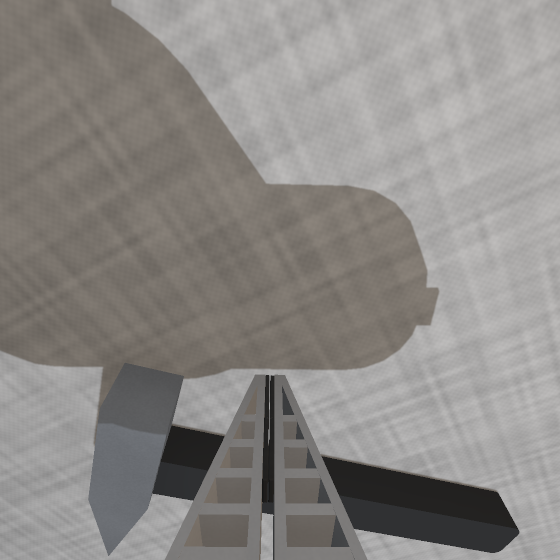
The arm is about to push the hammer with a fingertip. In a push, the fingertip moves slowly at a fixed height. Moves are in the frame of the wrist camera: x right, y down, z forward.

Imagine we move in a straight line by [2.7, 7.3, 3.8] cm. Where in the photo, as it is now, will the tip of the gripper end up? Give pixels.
[334, 529]

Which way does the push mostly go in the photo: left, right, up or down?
down

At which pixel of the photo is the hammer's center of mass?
[157, 459]

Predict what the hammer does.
It slides, and turns clockwise by about 20° (seen from above).

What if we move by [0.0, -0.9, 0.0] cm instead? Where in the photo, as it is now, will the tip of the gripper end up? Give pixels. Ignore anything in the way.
[269, 356]

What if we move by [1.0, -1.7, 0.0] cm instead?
[301, 333]

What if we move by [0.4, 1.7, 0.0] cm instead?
[282, 436]

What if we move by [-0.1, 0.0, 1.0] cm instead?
[266, 377]
